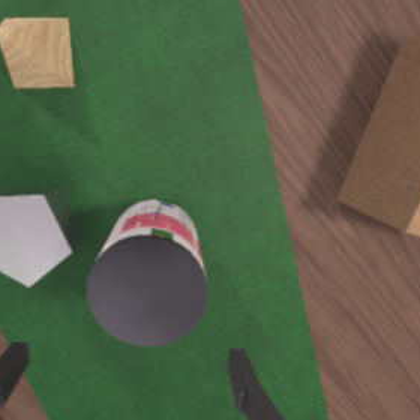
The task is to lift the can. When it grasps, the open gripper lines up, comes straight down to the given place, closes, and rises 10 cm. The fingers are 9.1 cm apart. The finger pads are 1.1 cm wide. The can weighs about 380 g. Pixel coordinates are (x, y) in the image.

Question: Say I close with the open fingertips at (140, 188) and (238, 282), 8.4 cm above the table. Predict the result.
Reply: It slips out as the fingers close.
